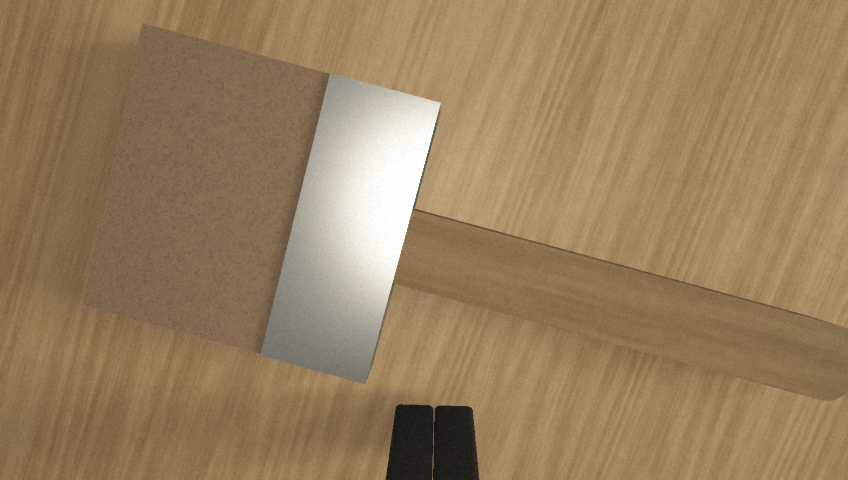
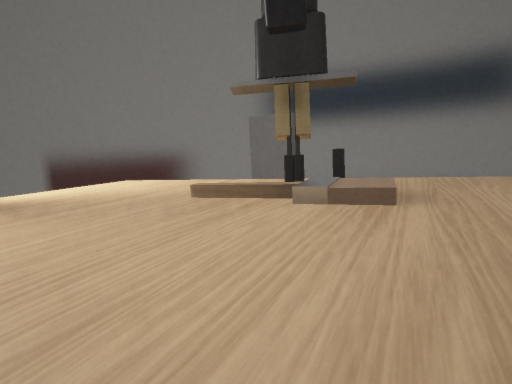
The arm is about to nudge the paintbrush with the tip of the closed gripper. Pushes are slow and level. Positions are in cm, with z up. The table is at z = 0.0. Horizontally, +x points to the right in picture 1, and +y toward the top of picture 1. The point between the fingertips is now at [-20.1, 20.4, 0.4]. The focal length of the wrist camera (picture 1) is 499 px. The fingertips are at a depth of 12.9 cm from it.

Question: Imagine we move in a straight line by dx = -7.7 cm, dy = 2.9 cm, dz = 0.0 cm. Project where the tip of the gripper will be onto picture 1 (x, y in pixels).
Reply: [133, 314]

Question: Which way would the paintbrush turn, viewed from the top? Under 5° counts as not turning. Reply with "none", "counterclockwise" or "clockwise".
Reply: none
